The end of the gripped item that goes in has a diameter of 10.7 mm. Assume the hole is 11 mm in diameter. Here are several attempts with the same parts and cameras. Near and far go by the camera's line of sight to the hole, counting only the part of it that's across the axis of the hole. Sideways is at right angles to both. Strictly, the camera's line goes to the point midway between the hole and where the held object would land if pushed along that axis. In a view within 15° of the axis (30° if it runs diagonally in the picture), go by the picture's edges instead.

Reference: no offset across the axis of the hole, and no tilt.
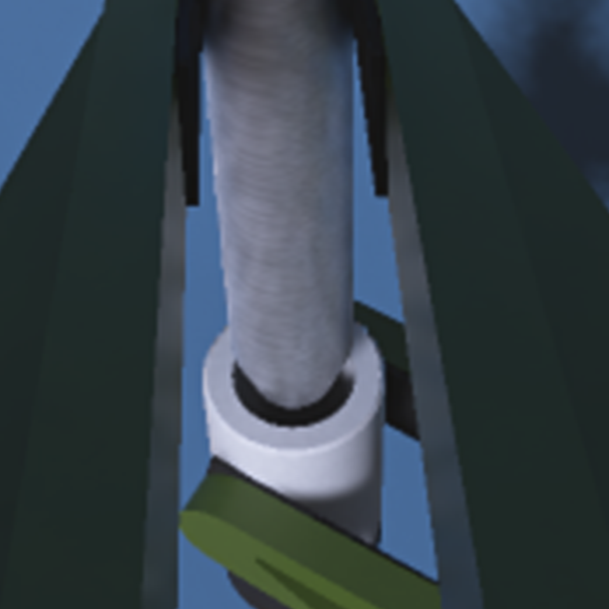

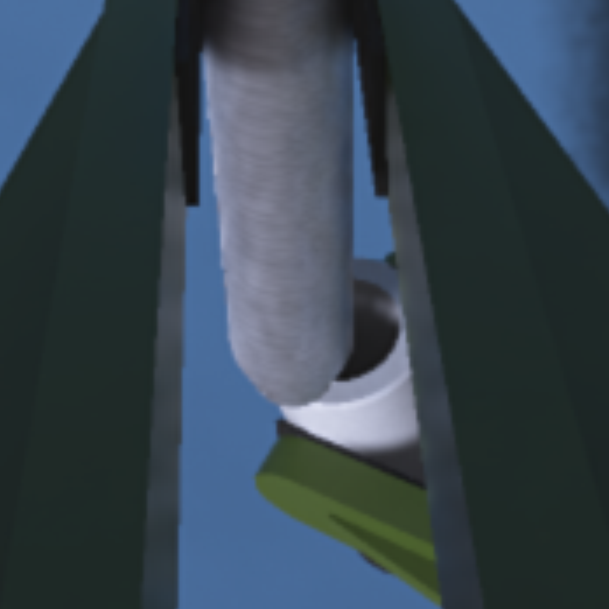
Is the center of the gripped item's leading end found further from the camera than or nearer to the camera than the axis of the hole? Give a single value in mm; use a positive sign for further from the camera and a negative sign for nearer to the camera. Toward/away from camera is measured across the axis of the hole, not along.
-3
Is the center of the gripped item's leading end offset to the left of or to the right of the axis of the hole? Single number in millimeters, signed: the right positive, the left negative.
-6
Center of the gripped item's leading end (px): (293, 373)
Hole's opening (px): (341, 329)
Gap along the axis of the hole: 2 mm

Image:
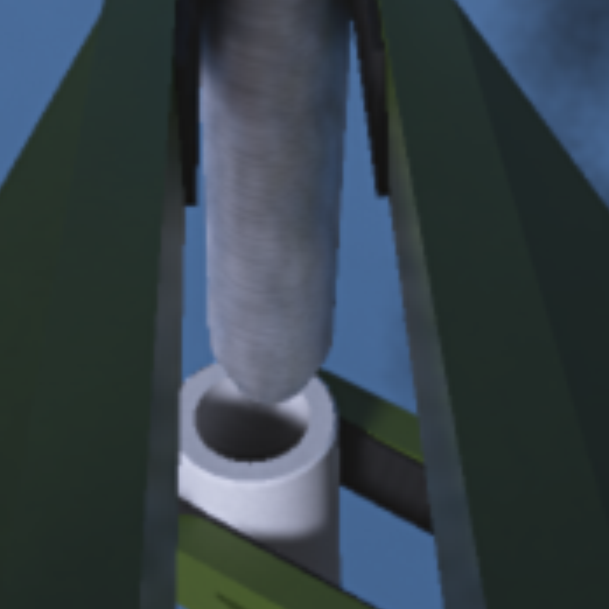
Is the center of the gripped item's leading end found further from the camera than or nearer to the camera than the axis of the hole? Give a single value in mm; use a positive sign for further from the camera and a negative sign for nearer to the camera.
-4
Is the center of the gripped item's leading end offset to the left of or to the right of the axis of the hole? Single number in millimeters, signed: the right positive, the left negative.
2
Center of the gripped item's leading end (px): (270, 369)
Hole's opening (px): (252, 416)
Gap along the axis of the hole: 12 mm

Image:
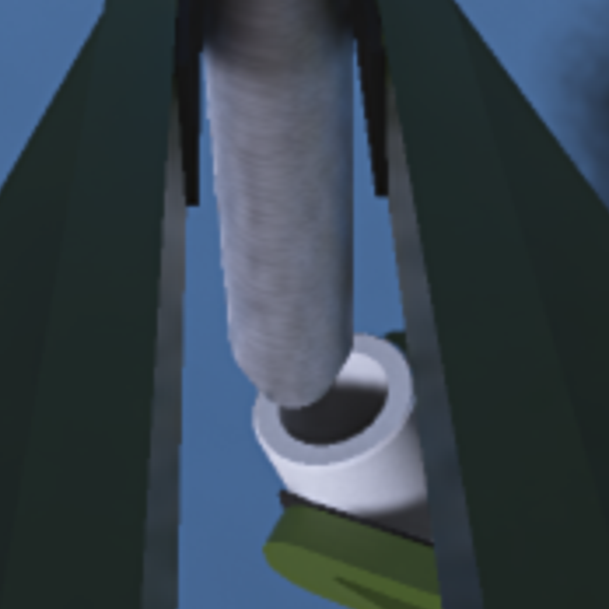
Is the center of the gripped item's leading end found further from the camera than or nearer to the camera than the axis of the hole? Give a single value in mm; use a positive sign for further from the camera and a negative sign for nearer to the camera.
-5
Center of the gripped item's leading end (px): (293, 373)
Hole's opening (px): (333, 398)
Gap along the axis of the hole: 12 mm

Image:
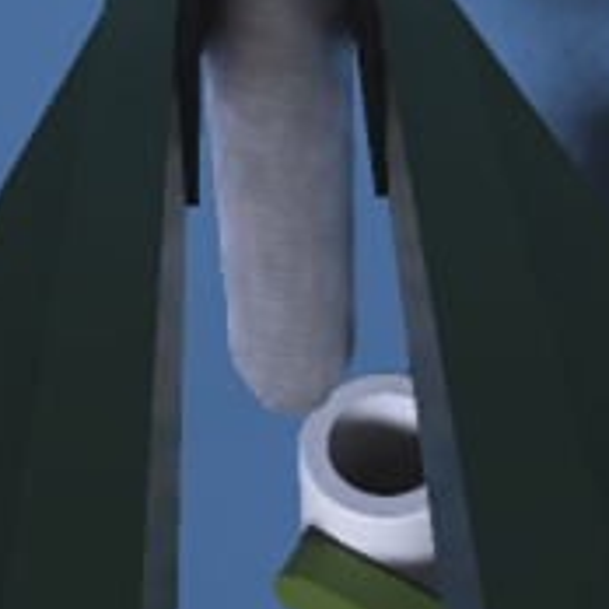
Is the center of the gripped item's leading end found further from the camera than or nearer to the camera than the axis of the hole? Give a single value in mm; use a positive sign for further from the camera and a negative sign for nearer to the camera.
1
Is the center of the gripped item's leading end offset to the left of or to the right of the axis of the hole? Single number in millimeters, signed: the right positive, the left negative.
-8
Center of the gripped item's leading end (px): (294, 382)
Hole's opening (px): (386, 444)
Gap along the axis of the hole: 10 mm

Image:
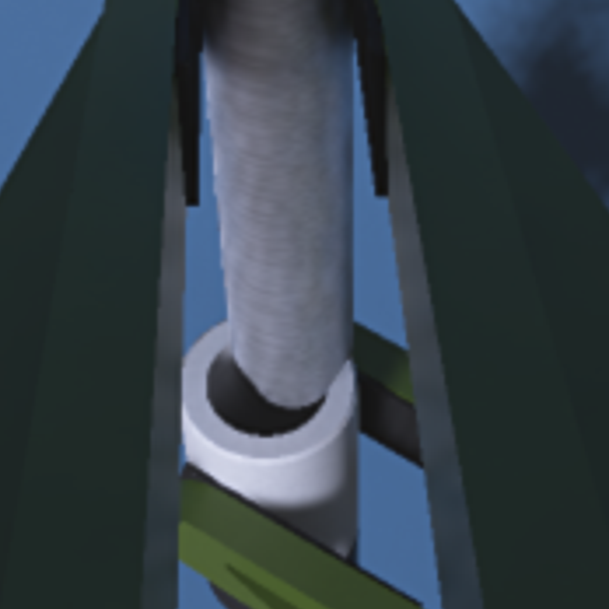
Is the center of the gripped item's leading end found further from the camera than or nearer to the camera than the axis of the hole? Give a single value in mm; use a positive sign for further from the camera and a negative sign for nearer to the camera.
0
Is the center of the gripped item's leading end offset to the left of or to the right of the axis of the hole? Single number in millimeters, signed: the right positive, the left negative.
2
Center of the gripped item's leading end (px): (293, 373)
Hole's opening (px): (267, 383)
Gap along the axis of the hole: 2 mm

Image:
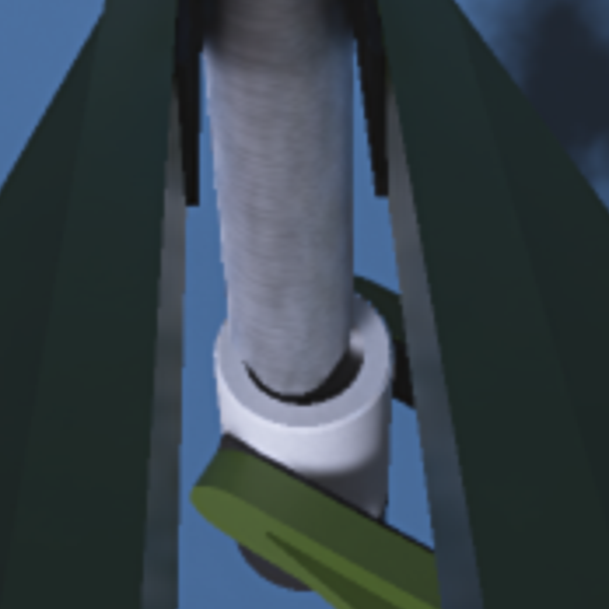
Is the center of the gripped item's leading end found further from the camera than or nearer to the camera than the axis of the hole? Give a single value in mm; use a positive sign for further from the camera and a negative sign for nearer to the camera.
-2
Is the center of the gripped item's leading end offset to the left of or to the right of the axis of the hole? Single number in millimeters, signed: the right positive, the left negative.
-1
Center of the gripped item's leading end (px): (293, 360)
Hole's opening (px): (303, 352)
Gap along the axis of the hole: 2 mm

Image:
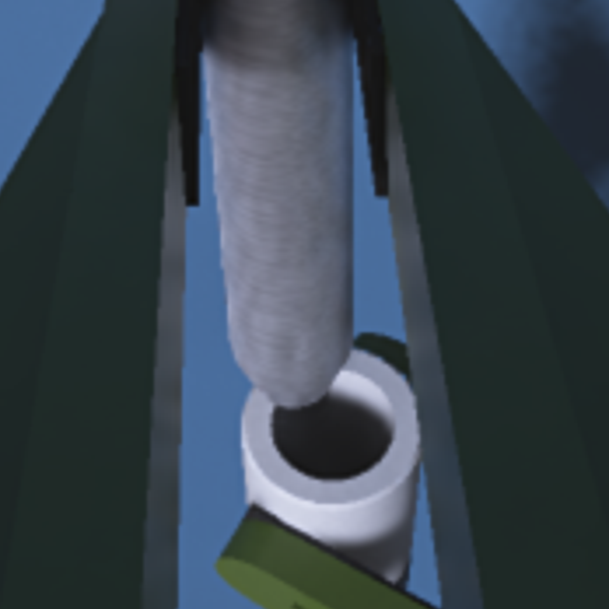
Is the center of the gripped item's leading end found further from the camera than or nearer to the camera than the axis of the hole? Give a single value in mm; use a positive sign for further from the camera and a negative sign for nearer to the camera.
4
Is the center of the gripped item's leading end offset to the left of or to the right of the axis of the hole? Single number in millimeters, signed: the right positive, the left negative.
-3
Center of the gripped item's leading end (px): (293, 373)
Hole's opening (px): (332, 424)
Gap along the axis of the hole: 2 mm
